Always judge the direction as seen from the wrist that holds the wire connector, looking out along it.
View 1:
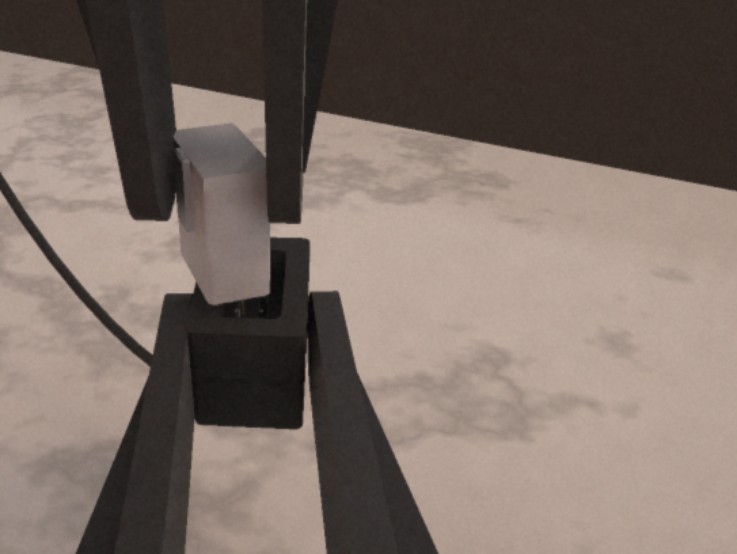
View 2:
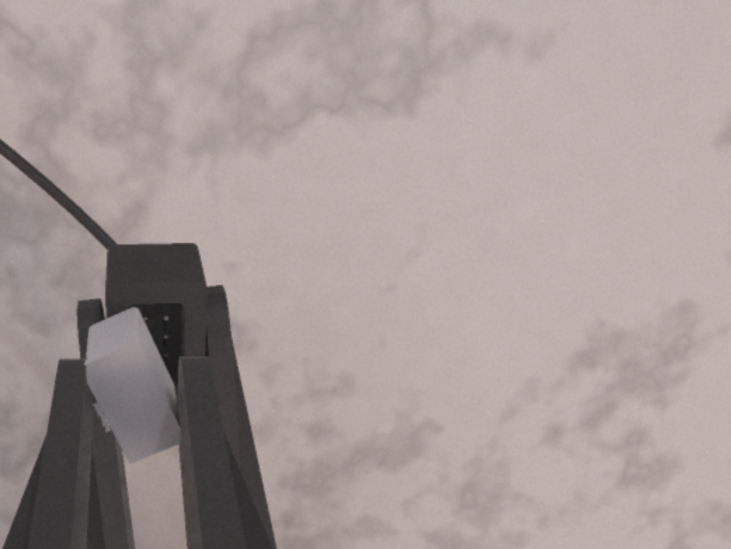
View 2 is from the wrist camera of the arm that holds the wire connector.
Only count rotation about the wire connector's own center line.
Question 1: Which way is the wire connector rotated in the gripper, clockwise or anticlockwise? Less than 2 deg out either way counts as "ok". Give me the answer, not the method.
Anticlockwise
